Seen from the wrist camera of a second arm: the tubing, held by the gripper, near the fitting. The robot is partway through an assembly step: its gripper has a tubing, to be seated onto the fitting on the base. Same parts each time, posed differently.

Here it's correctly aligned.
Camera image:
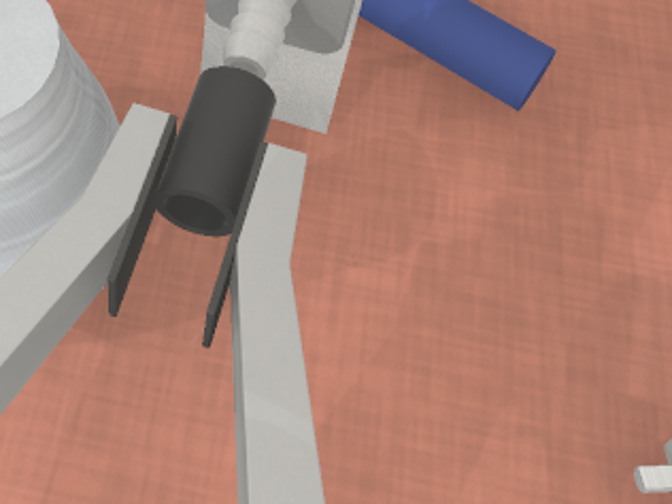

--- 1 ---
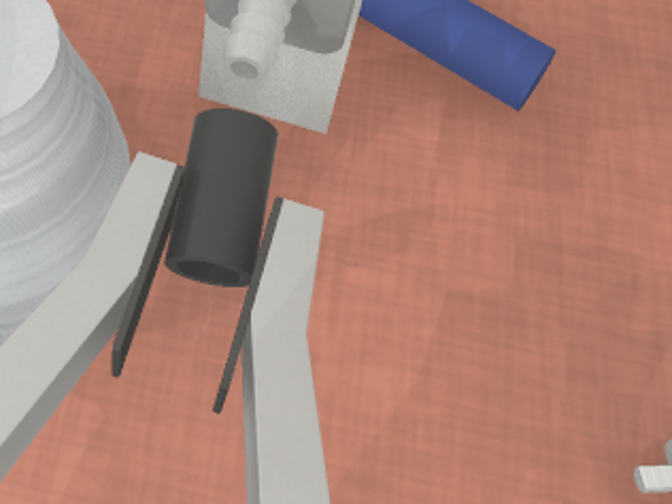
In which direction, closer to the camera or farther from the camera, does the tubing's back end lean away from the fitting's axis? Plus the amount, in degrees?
8.3° farther
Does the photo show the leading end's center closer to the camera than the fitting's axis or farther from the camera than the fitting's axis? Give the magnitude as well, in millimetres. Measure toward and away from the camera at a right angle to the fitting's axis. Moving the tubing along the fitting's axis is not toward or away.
4.4 mm closer
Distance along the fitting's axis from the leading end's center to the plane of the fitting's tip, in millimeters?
15.1 mm

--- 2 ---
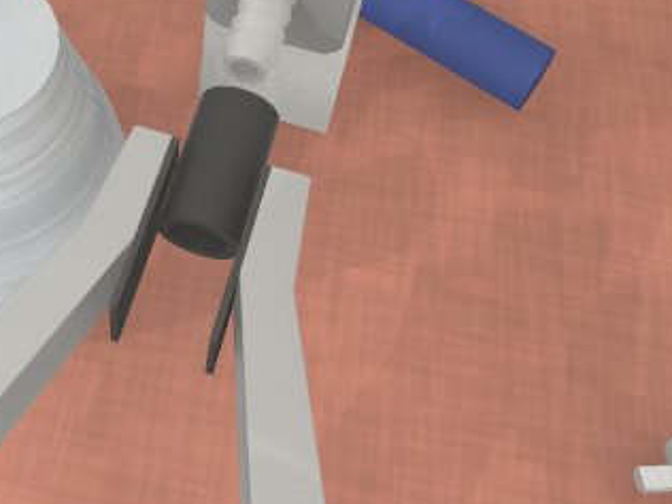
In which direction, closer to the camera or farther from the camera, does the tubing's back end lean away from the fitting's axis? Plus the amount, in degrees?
4.0° farther
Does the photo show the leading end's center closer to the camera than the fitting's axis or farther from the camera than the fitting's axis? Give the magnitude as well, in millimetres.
0.2 mm closer
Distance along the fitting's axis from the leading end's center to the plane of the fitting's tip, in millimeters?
8.6 mm

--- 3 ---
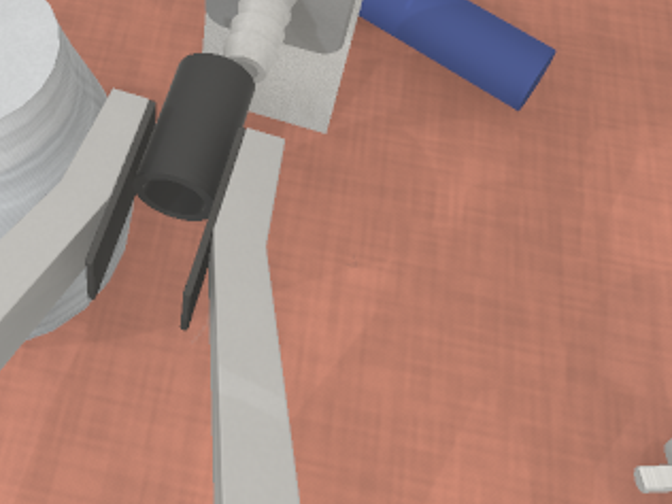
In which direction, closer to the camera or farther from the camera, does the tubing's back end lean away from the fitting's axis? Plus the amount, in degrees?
0.0°
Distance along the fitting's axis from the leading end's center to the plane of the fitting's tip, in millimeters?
3.4 mm

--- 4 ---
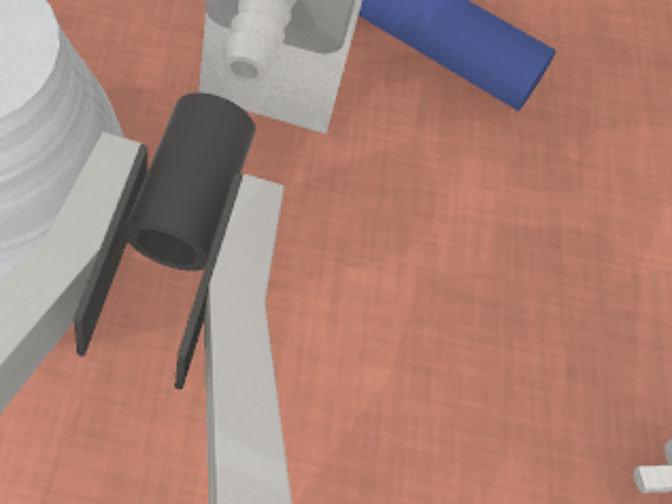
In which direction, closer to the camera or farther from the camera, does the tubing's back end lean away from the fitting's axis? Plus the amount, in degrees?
1.7° farther
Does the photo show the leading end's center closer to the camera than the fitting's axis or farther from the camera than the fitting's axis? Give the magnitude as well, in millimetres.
3.1 mm closer
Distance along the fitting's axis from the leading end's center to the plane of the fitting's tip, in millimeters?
13.9 mm

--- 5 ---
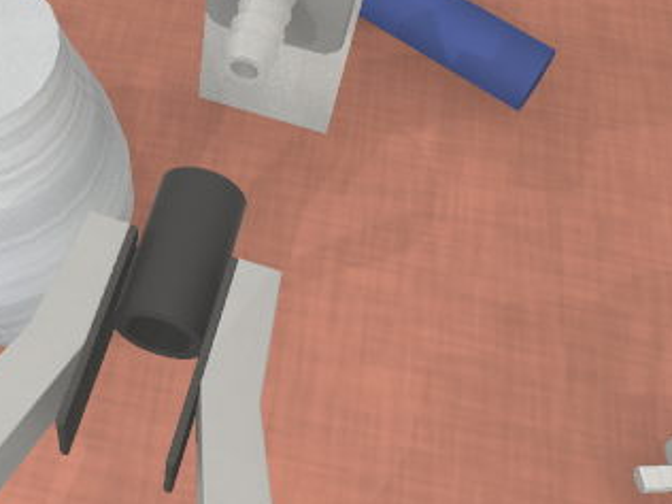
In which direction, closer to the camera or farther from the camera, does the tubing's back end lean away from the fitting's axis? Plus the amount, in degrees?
2.7° closer
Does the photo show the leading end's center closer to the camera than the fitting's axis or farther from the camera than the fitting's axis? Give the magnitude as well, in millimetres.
4.0 mm closer
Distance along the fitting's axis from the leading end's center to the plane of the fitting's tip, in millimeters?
29.4 mm

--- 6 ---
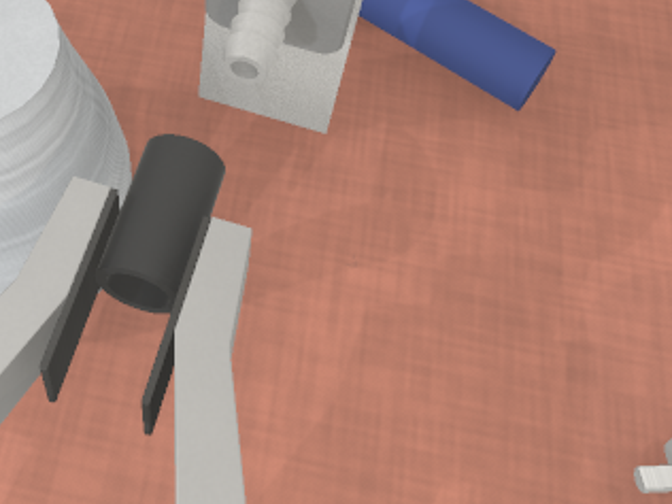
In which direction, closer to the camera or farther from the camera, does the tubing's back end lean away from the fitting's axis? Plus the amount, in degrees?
0.0°
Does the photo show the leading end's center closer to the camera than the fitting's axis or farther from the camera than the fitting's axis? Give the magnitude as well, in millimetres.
2.6 mm farther
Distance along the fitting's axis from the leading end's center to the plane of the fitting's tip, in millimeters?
20.8 mm

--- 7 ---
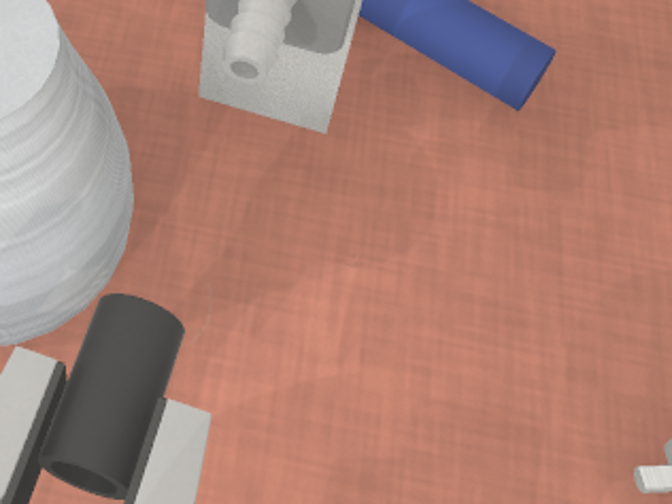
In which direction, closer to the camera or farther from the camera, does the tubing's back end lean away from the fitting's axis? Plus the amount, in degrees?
0.0°
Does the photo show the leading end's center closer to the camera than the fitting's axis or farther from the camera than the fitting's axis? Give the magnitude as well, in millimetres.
4.1 mm farther
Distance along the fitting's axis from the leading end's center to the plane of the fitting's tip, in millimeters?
50.6 mm
